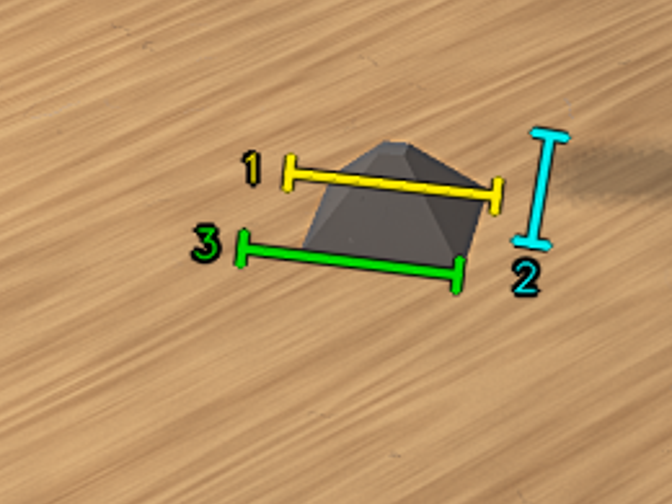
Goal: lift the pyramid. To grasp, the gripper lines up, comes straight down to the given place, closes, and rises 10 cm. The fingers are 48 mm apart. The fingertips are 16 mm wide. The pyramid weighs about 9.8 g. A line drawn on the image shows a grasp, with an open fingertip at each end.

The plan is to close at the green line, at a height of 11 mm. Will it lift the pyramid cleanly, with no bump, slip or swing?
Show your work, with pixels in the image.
Open fingertips: (242, 248) and (457, 275)
Way in: clear.
Between the pads: nothing. They close 17 mm to the side of it.
Answer: No
